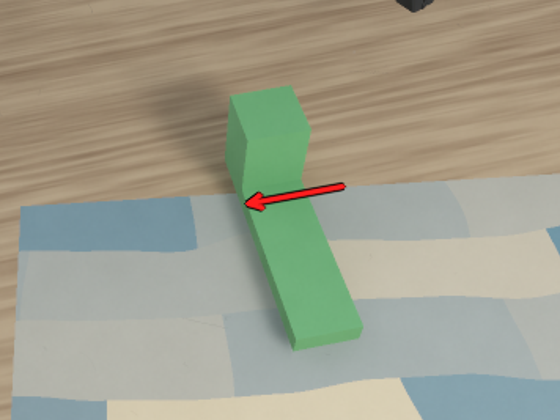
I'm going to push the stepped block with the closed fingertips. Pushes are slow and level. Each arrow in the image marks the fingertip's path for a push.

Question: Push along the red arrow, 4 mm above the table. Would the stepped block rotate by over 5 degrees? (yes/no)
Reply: yes
